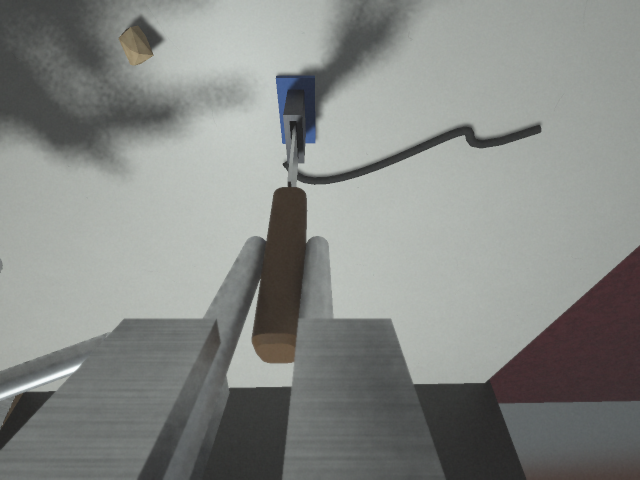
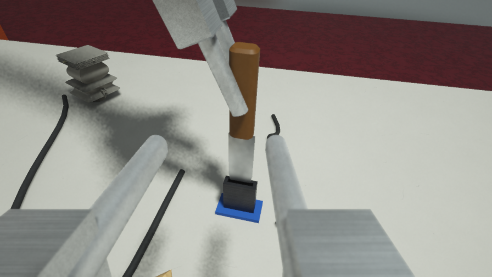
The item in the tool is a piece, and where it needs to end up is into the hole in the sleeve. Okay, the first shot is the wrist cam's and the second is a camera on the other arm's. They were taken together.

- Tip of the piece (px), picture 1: (296, 140)
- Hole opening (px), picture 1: (294, 140)
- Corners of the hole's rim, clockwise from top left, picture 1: (289, 120), (296, 120), (298, 158), (292, 158)
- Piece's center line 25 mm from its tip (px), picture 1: (293, 165)
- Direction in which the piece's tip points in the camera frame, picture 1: [-0.01, -0.73, 0.68]
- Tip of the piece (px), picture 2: (240, 180)
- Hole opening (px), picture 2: (240, 182)
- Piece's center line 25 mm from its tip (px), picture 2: (240, 160)
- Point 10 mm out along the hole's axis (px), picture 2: (240, 174)
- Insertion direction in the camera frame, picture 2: [-0.04, 0.77, 0.64]
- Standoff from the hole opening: 0.8 mm
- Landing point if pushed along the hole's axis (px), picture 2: (240, 181)
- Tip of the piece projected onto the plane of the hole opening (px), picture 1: (296, 140)

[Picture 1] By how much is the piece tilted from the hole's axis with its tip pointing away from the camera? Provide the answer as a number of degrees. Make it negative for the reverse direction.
0

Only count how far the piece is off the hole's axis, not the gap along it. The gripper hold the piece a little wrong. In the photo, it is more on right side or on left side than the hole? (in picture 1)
Right side
